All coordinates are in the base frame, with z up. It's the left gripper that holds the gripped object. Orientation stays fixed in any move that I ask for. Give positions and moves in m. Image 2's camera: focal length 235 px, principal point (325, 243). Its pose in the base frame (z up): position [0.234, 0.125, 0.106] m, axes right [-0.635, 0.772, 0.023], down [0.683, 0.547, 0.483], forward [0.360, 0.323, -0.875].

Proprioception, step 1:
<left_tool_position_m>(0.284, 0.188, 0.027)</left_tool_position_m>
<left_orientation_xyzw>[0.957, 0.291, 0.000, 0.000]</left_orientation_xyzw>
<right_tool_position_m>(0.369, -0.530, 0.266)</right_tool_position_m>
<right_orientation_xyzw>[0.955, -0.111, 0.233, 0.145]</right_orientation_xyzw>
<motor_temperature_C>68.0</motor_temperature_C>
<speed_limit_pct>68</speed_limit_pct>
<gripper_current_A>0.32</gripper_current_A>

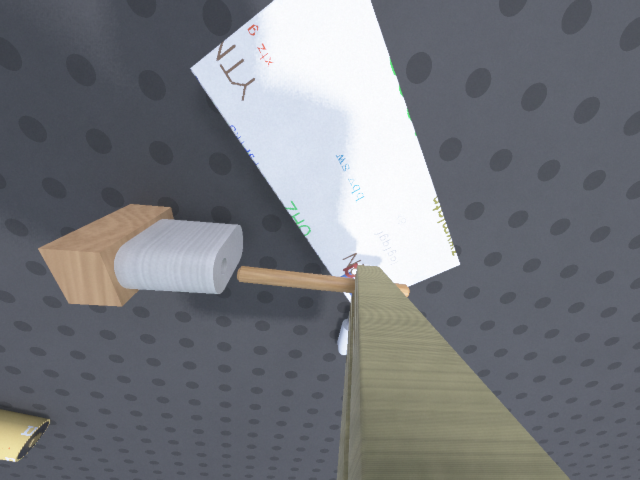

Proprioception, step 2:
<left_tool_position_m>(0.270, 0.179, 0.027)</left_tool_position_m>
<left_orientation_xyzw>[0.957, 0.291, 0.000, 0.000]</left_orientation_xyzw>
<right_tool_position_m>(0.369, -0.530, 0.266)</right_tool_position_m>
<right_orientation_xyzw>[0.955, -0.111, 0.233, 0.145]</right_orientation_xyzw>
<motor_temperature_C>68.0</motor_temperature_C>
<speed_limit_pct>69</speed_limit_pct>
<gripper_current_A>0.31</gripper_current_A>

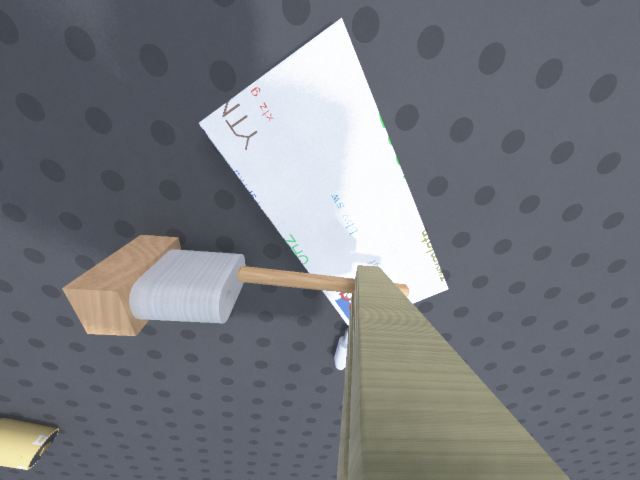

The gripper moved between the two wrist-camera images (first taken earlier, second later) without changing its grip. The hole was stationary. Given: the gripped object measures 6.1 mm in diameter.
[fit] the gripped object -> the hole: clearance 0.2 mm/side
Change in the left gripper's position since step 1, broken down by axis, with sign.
(-0.014, -0.009, 0.000)

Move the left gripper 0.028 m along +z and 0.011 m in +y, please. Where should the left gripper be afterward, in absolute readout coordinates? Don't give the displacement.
(0.270, 0.190, 0.055)
